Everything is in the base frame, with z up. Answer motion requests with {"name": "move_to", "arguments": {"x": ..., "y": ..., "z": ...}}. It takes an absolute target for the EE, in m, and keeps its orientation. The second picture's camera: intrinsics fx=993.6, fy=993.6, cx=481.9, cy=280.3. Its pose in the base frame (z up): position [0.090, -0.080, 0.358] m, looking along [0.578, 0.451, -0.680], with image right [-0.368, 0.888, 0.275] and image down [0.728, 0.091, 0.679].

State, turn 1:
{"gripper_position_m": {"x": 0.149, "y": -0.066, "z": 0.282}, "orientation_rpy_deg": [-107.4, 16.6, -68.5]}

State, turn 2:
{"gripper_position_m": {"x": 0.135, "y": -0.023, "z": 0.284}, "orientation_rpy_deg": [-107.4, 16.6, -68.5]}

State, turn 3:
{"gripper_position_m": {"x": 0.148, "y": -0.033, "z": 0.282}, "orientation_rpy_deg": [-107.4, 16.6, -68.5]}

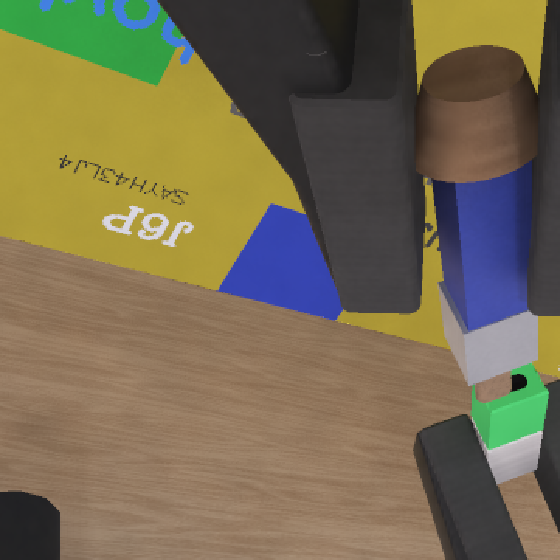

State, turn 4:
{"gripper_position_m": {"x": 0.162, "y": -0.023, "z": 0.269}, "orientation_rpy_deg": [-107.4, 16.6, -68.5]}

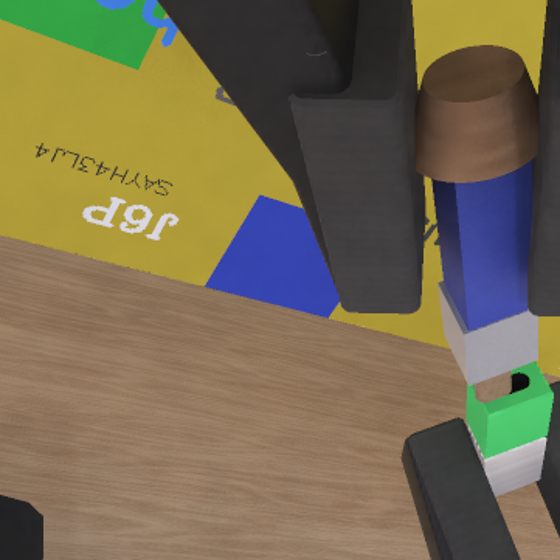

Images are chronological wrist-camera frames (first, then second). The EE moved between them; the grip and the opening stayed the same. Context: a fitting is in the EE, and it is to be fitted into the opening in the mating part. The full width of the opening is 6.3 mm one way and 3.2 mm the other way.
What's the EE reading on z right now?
0.269 m
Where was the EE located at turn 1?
{"x": 0.149, "y": -0.066, "z": 0.282}
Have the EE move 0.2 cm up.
{"name": "move_to", "arguments": {"x": 0.162, "y": -0.023, "z": 0.271}}
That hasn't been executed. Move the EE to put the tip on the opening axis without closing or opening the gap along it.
{"name": "move_to", "arguments": {"x": 0.161, "y": -0.020, "z": 0.268}}
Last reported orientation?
[-107.4, 16.6, -68.5]
